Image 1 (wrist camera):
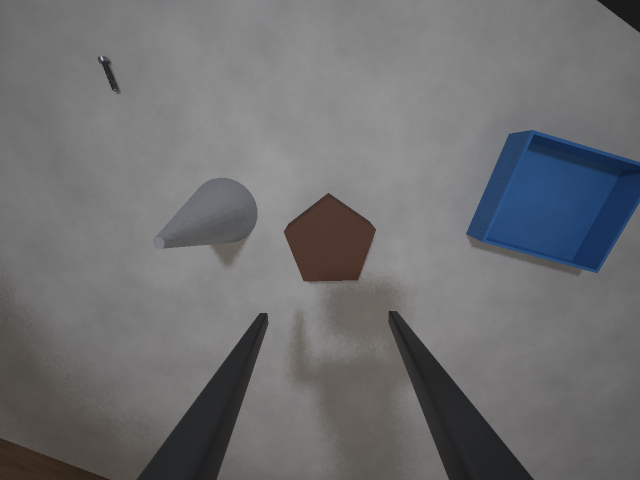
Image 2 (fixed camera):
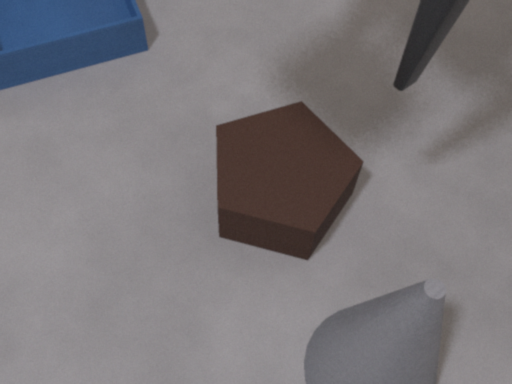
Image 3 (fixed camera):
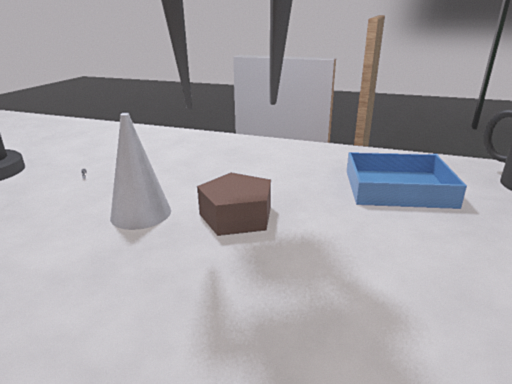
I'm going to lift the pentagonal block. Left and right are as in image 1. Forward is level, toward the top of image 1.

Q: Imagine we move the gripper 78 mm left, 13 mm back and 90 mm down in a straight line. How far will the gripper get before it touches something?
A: All the way
